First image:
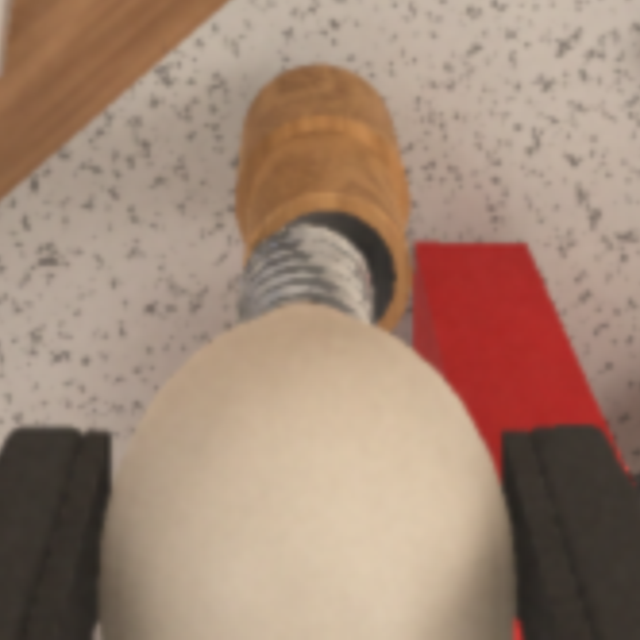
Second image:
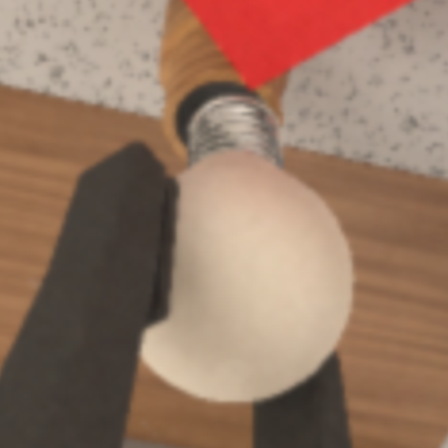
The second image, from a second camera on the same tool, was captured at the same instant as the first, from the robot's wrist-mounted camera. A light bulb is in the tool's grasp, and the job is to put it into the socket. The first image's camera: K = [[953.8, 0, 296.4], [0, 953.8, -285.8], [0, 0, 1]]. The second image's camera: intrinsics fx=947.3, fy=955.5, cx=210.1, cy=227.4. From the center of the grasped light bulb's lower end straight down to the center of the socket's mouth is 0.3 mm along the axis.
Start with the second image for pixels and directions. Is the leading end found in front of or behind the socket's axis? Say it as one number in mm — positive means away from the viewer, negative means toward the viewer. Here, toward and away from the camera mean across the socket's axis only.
1.8
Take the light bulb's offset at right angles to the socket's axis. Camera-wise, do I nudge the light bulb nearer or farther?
nearer
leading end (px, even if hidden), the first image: (304, 286)
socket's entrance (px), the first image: (327, 277)
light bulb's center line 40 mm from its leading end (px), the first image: (306, 572)
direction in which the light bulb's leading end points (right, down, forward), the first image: [0.00, 0.00, 1.00]
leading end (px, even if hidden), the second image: (235, 132)
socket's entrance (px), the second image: (222, 122)
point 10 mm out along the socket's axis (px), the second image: (221, 155)
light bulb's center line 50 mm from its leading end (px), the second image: (233, 340)
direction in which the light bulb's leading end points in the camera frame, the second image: [0.03, -0.66, 0.75]
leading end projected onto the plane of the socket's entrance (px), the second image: (235, 131)
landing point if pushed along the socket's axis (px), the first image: (304, 285)
